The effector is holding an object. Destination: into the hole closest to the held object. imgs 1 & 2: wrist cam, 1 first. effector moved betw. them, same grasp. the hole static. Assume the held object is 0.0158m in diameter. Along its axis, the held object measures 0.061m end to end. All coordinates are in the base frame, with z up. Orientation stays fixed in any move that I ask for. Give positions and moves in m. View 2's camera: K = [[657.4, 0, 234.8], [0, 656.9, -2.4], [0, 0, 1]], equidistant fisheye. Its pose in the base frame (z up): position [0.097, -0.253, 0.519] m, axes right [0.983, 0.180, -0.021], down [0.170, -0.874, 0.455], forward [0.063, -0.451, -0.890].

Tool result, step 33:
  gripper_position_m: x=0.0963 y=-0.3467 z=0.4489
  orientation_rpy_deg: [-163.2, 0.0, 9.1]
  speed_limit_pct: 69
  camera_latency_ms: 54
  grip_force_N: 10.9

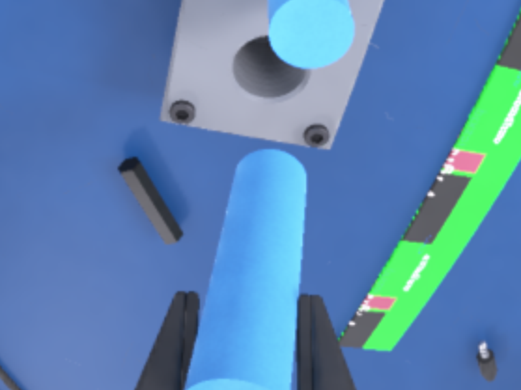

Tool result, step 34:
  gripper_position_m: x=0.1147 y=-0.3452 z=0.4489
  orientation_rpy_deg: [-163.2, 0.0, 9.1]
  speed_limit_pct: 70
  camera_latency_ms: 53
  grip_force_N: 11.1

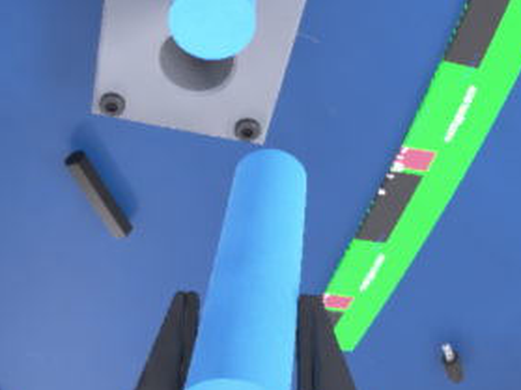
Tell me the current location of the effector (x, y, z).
x=0.1147 y=-0.3452 z=0.4489
